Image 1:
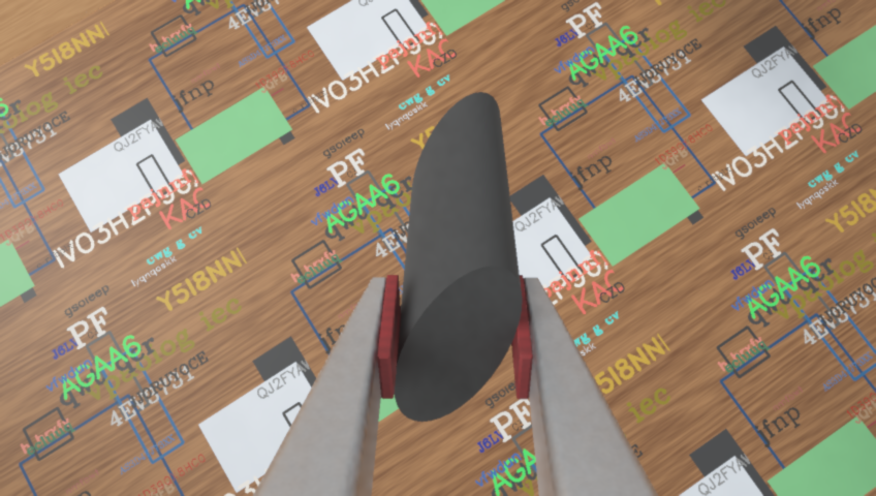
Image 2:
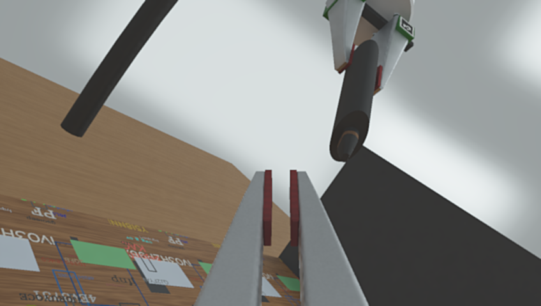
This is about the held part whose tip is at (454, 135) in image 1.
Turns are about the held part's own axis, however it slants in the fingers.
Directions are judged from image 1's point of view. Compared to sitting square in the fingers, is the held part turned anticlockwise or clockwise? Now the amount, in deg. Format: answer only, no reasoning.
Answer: Clockwise, 22°
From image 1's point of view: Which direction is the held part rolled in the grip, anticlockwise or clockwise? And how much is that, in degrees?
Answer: Clockwise, 22°
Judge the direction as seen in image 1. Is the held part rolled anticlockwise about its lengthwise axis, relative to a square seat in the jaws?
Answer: No
